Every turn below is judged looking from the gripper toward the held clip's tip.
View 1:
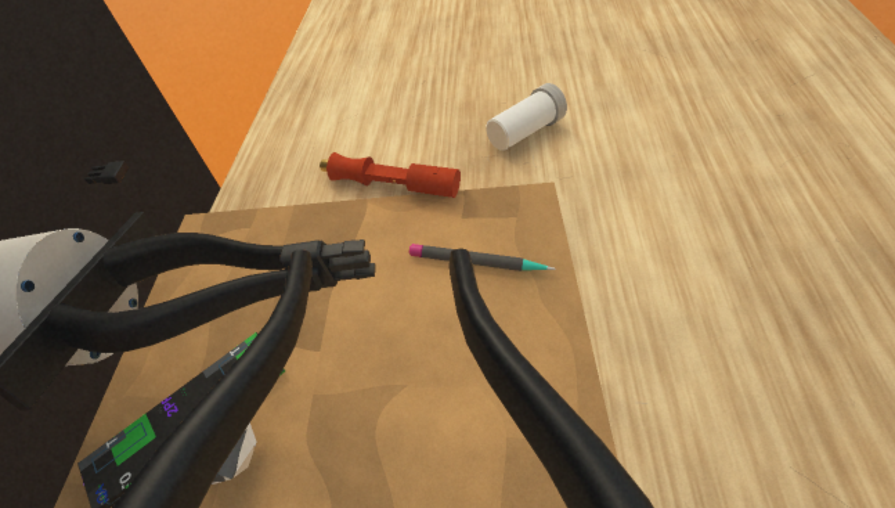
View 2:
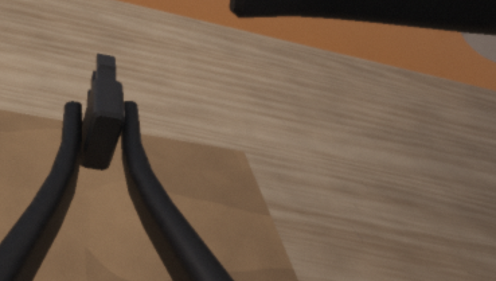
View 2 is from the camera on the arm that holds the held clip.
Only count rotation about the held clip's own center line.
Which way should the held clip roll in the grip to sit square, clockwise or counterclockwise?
counterclockwise

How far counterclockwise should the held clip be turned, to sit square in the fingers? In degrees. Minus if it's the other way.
12.9

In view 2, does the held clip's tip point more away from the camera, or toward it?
away
